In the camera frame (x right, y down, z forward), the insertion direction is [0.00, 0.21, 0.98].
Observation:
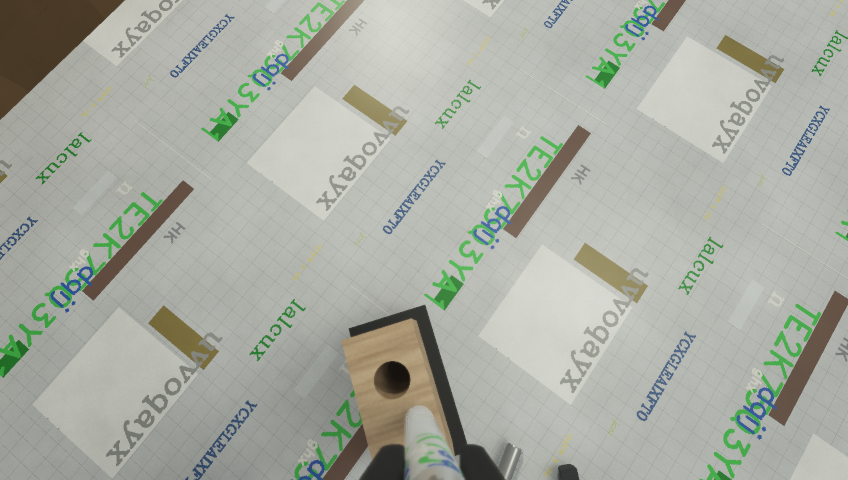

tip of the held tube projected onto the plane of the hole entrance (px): (419, 418)
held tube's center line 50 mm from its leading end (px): (428, 459)
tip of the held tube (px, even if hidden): (419, 420)
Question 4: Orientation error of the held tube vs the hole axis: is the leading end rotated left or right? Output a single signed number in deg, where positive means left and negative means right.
4
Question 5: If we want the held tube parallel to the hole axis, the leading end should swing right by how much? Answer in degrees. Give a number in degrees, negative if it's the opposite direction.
4
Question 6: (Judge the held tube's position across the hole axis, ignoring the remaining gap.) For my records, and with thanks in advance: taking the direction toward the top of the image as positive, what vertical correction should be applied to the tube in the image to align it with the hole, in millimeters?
+11.5 mm
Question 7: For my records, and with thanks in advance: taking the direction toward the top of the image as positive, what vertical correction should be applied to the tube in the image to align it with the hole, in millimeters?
+11.5 mm
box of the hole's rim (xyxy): [373, 361, 410, 399]
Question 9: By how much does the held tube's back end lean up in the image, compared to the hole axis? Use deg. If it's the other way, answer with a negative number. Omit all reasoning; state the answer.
4
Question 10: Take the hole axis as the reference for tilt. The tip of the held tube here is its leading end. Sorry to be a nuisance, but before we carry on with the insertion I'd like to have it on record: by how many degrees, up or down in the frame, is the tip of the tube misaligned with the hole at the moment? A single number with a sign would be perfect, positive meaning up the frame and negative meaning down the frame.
-4°
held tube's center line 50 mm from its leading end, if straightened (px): (411, 478)
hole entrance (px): (392, 380)
